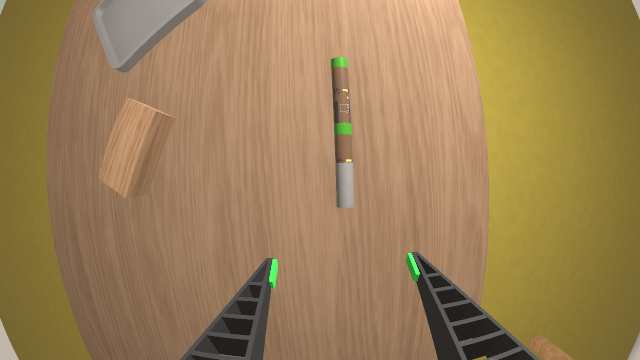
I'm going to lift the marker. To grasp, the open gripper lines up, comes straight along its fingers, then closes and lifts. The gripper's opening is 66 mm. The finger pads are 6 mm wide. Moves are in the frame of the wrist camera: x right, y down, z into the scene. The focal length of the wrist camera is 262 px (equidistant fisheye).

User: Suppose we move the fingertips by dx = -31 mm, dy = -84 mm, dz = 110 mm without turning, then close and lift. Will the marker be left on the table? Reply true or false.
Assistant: true

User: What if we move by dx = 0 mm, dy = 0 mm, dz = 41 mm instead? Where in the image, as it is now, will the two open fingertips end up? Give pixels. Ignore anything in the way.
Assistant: [287, 243] and [387, 239]

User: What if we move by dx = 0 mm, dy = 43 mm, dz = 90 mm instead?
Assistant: [295, 277] and [371, 274]
